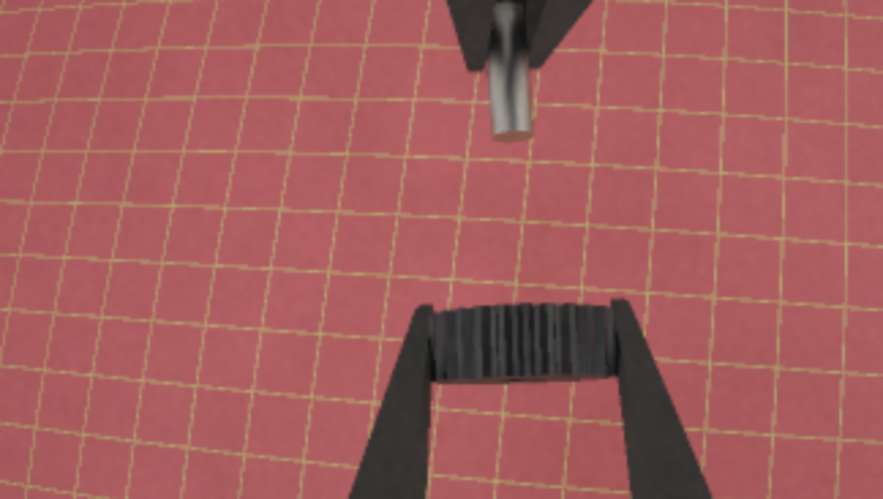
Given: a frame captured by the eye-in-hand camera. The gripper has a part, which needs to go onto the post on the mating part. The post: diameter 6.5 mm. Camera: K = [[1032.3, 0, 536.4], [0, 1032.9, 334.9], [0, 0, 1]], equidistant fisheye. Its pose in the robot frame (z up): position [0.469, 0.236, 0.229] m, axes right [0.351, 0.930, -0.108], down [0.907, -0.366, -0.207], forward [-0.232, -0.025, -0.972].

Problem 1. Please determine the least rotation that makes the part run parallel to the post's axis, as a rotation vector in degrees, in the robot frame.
[0, 0, 3]
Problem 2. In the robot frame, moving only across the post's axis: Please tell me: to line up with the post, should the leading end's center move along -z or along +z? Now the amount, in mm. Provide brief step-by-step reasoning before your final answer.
Move right ≈ 0.6 mm, along [0.28, 0.96, -0.10]
Move farther from the camera ≈ 1.9 mm, along [-0.16, -0.06, -0.99]
z: 0.6 × -0.1 + 1.9 × -0.99 = -1.9 mm
Answer: 1.9 mm -z
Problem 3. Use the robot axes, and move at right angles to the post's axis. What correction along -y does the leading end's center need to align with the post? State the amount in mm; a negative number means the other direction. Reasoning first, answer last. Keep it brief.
Move right ≈ 0.6 mm, along [0.28, 0.96, -0.10]
Move farther from the camera ≈ 1.9 mm, along [-0.16, -0.06, -0.99]
y: 0.6 × 0.96 + 1.9 × -0.06 = 0.5 mm
Answer: -0.5
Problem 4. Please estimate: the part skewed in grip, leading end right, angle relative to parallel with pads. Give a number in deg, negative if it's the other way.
0
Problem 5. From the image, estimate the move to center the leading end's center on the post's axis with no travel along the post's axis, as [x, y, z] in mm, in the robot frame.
[-0.1, 0.5, -1.9]
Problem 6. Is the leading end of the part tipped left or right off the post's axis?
Right
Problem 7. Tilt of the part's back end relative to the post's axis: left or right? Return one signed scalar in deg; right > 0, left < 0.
-3
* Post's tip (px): (513, 136)
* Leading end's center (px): (522, 313)
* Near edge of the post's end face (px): (512, 130)
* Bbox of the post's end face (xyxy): [491, 130, 534, 142]
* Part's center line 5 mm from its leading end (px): (523, 348)
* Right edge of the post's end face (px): (534, 135)
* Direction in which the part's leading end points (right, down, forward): [-0.03, -1.00, 0.08]
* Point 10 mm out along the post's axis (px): (518, 201)
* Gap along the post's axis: 26.9 mm
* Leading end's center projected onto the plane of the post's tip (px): (508, 133)
